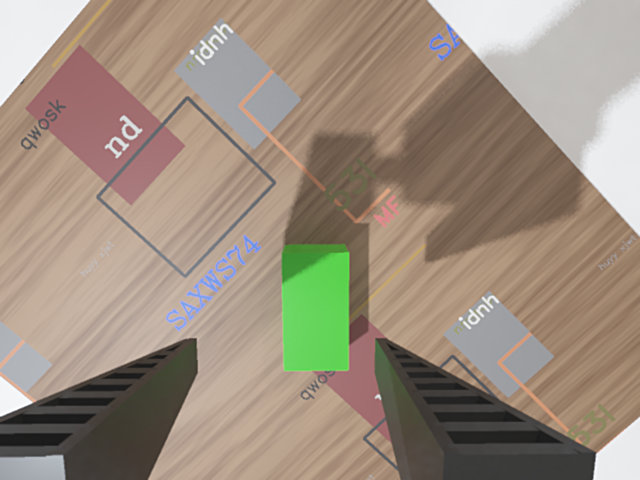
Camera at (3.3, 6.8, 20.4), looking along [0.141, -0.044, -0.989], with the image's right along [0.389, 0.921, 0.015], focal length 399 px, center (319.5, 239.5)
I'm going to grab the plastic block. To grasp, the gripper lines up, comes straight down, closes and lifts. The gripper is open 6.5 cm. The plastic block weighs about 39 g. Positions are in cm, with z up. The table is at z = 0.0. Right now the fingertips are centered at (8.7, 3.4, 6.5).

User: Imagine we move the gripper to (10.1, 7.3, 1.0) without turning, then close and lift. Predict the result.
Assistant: A finger hits the plastic block on the way in.

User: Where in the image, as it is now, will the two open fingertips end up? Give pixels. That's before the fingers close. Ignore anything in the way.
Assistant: (311, 303) and (440, 303)

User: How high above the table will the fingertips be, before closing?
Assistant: 1.0 cm

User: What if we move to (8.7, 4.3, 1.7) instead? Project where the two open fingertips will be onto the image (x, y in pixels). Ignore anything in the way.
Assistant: (242, 305) and (377, 305)

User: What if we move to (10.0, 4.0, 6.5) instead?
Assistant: (226, 379) and (401, 379)

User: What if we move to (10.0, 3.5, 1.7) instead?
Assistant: (239, 333) and (371, 333)

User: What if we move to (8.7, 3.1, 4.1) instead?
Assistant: (207, 333) and (359, 333)
